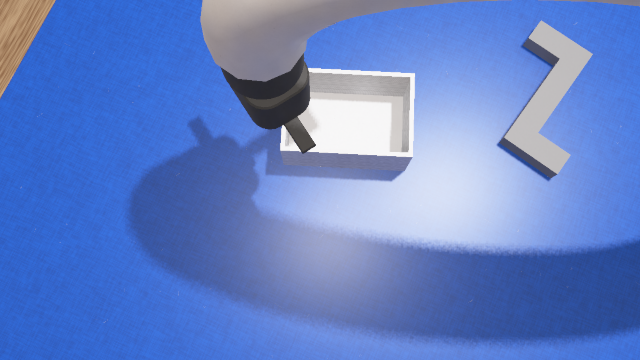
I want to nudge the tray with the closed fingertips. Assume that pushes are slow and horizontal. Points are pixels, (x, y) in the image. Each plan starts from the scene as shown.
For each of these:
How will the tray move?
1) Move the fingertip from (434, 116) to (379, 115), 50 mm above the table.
It slides along with almost no turn.
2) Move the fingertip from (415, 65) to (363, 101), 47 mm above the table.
It slides, and turns clockwise by about 20° (seen from above).
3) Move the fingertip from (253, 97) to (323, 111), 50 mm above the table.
It slides along with almost no turn.
